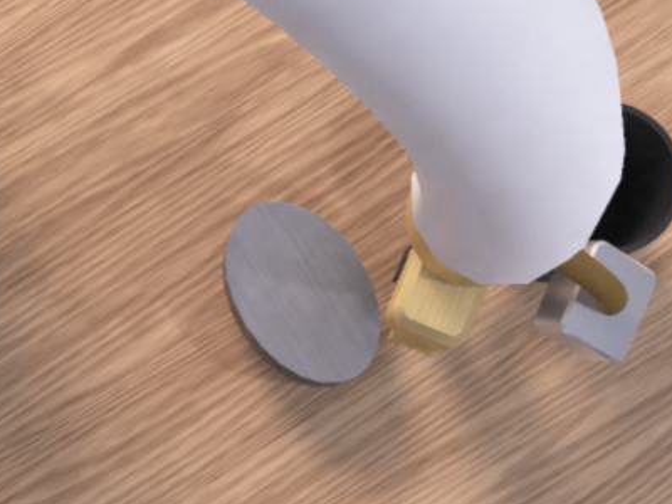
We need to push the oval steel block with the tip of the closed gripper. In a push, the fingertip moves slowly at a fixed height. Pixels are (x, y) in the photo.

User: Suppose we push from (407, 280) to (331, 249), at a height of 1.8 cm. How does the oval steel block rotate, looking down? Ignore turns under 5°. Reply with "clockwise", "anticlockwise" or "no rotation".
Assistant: anticlockwise
